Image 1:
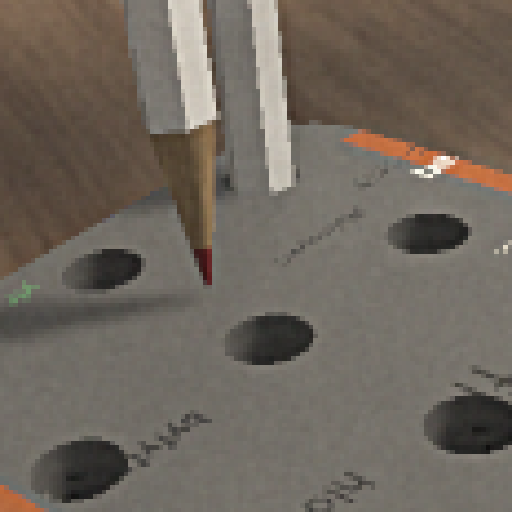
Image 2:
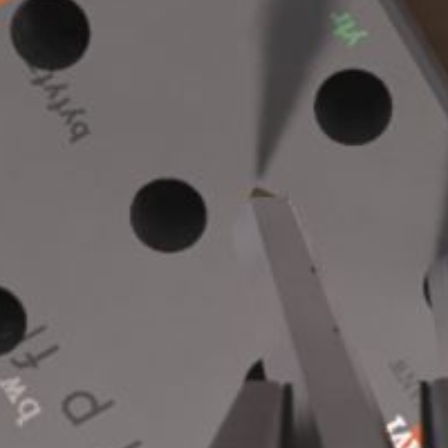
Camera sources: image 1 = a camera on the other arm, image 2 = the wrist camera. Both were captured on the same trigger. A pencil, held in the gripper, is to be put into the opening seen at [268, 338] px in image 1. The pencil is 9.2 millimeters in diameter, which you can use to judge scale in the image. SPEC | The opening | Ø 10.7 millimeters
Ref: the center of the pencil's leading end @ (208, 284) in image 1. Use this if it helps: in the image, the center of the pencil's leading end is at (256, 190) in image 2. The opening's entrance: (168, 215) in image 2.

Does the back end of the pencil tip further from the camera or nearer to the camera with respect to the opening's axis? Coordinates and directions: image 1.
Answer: Further

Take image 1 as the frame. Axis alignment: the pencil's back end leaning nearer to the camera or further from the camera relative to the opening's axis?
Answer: Further

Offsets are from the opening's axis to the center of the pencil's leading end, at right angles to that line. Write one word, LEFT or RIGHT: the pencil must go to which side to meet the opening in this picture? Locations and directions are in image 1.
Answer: RIGHT

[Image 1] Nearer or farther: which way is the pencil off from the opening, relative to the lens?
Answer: Farther

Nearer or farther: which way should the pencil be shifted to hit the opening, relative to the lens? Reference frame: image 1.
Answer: Nearer

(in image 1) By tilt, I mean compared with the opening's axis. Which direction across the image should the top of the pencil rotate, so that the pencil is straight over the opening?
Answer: Right
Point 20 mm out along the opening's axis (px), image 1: (249, 182)
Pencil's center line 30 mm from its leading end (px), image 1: (167, 44)
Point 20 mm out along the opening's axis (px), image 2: (152, 255)
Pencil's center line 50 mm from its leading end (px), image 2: (290, 295)
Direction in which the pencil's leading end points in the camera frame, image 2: [-0.14, -0.23, 0.96]
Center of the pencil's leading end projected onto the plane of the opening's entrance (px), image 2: (257, 187)
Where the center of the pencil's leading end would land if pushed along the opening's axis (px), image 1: (210, 297)
